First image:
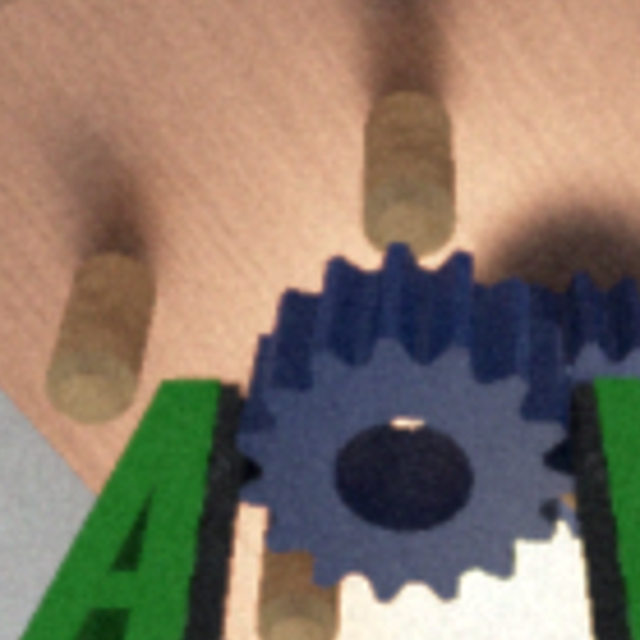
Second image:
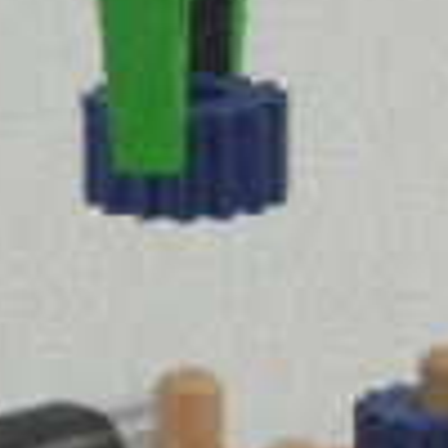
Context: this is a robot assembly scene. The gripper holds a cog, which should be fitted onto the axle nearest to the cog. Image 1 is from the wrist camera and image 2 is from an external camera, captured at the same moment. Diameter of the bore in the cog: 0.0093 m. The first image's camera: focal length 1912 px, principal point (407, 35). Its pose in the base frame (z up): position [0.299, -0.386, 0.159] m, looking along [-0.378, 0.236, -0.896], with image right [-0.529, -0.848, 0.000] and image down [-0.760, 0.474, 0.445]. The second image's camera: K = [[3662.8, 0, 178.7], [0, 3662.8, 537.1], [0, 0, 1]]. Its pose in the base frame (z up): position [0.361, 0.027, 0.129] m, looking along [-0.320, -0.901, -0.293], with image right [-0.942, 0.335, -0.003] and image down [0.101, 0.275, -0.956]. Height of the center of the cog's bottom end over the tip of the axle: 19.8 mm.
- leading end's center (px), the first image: (411, 374)
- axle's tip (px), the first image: (408, 229)
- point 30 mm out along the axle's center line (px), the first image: (409, 470)
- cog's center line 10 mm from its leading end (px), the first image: (404, 464)
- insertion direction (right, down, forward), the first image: [0.00, -0.44, 0.90]
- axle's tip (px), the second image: (189, 373)
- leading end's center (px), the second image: (186, 196)
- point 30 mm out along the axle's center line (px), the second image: (188, 104)
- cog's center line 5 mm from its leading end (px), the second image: (185, 152)
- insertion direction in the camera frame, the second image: [0.00, 0.96, 0.29]
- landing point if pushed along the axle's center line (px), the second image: (186, 373)
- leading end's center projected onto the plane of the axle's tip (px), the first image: (411, 226)
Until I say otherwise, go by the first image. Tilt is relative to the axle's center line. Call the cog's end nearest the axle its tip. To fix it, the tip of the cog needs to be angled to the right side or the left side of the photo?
It needs to be angled to the left side.
